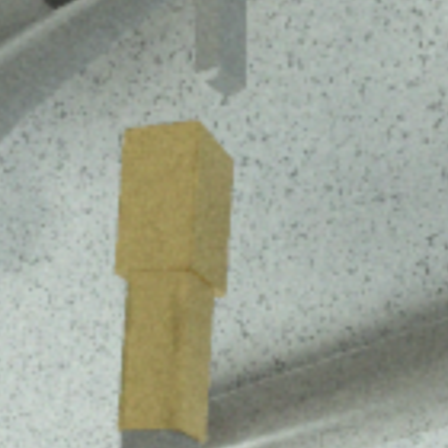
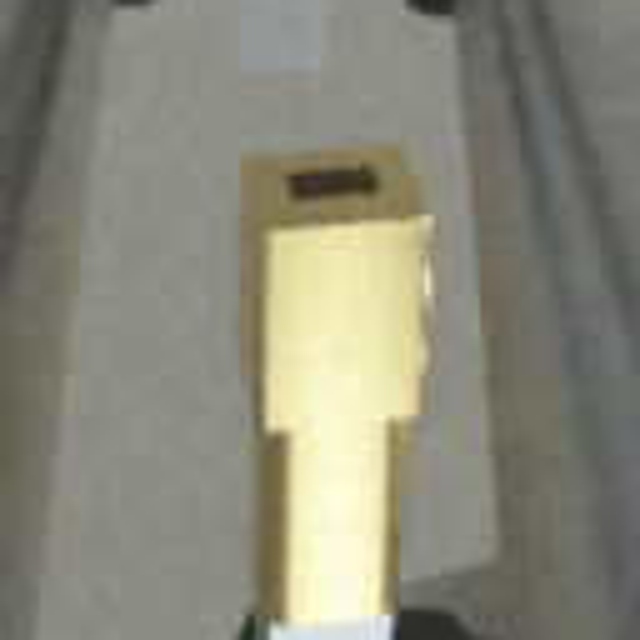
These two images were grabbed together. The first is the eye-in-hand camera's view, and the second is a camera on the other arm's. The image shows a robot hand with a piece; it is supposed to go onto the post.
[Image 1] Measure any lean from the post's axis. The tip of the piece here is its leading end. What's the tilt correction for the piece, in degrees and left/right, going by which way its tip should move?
3.4° left
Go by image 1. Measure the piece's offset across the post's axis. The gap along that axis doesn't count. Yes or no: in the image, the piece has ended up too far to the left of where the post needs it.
Yes
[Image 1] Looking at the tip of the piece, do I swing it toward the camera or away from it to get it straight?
Away
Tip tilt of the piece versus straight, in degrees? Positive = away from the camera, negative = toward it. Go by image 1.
-2.0°
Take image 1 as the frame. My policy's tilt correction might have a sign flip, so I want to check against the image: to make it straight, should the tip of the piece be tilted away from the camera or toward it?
The tip should be tilted away from the camera.
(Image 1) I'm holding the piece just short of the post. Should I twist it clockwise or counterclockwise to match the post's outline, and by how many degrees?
Counterclockwise, 11.7 degrees.
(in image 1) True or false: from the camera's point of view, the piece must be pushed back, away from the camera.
True
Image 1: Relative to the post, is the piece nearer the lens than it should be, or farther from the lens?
Nearer
